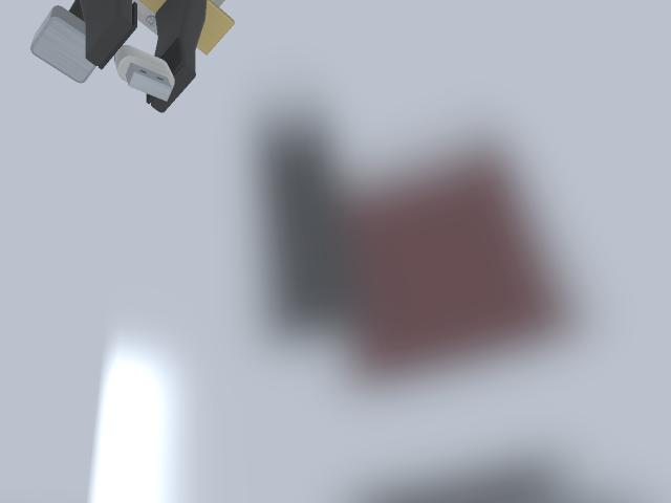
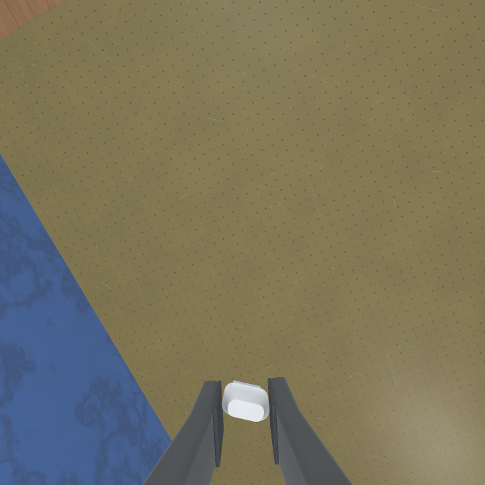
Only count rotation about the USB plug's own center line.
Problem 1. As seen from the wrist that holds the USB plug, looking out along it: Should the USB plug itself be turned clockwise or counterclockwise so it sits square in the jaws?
counterclockwise
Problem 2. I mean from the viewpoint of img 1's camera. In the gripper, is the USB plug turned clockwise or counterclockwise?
counterclockwise
